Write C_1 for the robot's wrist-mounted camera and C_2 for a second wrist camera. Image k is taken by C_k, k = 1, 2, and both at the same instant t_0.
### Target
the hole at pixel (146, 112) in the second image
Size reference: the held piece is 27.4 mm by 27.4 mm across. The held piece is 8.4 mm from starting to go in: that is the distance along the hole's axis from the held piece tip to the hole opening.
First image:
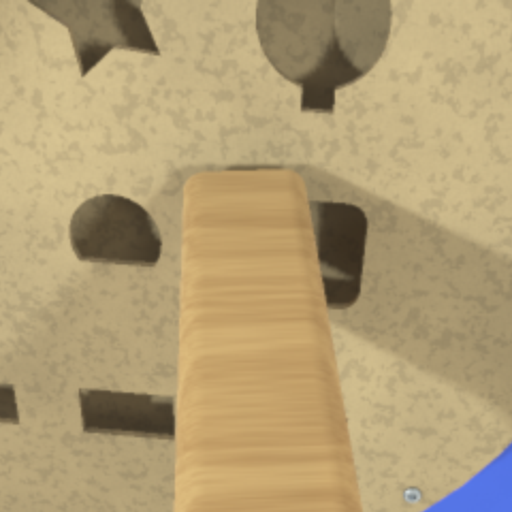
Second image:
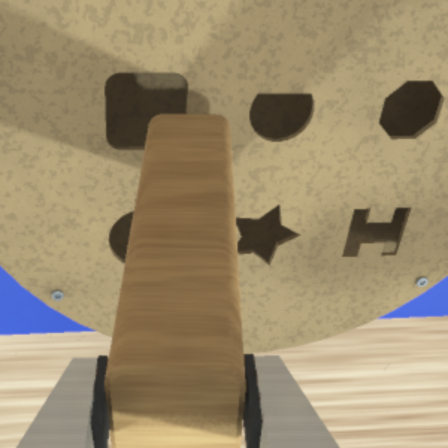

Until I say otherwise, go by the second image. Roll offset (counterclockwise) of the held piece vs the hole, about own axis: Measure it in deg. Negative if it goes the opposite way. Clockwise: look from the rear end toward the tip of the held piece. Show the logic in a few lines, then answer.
Across its tip, its midline runs from (153,151) to (225,151)
Matched to the hole, that would run from (153,149) to (225,153)
So it's rolled about 3° counterclockwise
Answer: 3

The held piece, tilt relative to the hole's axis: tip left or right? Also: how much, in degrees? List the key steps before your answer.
Tip at (189,151)
50 mm back along its center line: (185,228)
If it were straight, that would be at (210,235)
The difference has a component of 23.7 px left
At about 3.5 px/mm, that's 23.7 / 3.5 = 6.8 mm
Its rear end leans asin(6.8 / 50) = 8° that way, so its tip points right
Answer: right, 8 deg

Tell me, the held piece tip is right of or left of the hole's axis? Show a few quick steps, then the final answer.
Tip at (189,151), hole at (146,112)
Gap along the axis ≈ 8.4 mm
Pushed straight in, it lands at (186,139)
Its miss has a component of 33.4 px right
Scale that way ≈ 2.89 px/mm
Offset = 33.4 / 2.89 = 11.6 mm
Answer: right

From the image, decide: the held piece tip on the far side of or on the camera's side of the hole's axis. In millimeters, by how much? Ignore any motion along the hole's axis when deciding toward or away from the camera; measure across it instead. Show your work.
The second image: tip at (189,151), hole at (146,112)
The first image: tip at (245,225), hole at (306,255)
Let g be the gap along the axis, d the offset away from the second image's camera, and s the offset to the right in the second image
s ≈ 11.5 mm
In the second image it looks 14.9 mm out along the axis: 0.43 g + 0.9 d - 0.05 s = 14.9
In the first image it looks -4.6 mm out along the axis: 0.44 g - 0.86 d + 0.27 s = -4.6
Solving: g = 8.3 mm, d = 13.2 mm
Answer: far side, 13.2 mm

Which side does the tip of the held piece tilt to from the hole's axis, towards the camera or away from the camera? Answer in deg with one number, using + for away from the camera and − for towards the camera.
4

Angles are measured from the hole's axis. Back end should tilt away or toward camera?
away
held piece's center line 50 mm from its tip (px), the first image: (254,349)
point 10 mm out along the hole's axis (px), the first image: (303,274)
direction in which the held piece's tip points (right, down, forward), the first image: [-0.06, -0.69, 0.72]
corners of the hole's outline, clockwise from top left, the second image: (104,72), (189,72), (184,149), (106,150)
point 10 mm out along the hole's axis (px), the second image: (148,126)
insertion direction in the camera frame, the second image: [-0.11, -0.66, 0.74]
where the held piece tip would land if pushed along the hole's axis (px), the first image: (249,210)

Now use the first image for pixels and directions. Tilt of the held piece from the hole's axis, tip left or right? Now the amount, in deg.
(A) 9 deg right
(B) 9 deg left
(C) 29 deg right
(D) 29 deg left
B
